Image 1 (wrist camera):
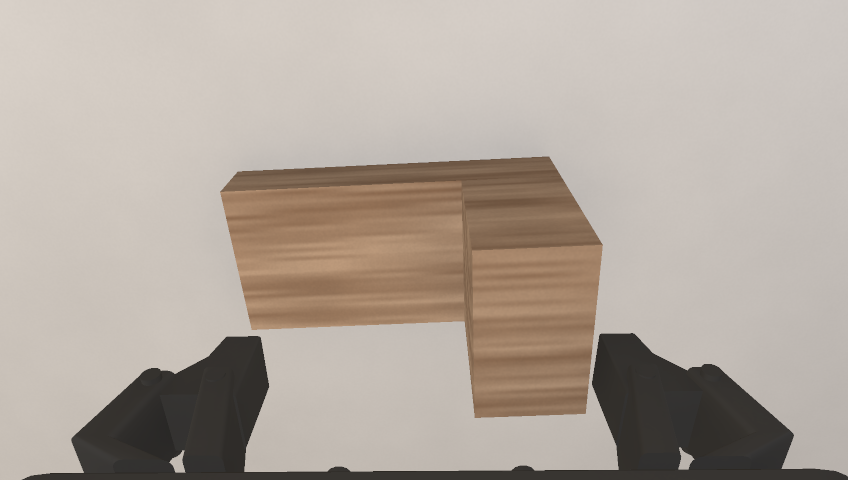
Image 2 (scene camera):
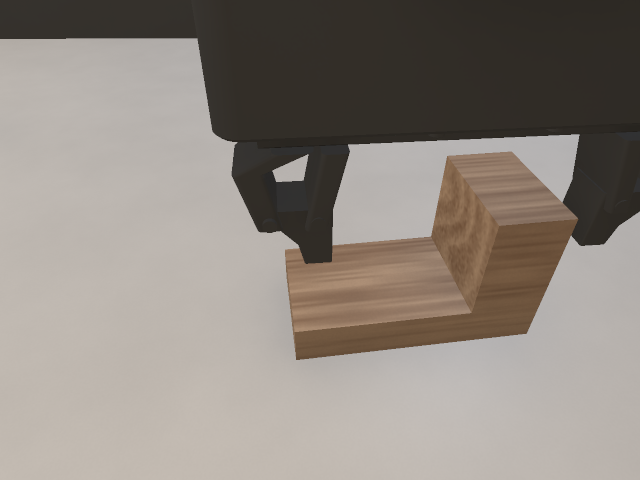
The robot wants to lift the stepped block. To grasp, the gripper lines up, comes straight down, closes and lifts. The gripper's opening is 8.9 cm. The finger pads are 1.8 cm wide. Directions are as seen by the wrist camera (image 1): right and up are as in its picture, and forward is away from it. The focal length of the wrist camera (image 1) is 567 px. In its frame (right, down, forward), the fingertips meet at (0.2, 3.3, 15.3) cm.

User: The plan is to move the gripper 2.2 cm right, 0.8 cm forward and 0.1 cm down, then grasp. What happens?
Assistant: It's held firmly, and lifts cleanly.

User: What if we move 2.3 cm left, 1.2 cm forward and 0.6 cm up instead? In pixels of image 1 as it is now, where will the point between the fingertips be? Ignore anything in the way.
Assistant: (349, 330)

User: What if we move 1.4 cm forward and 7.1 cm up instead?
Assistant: (429, 109)
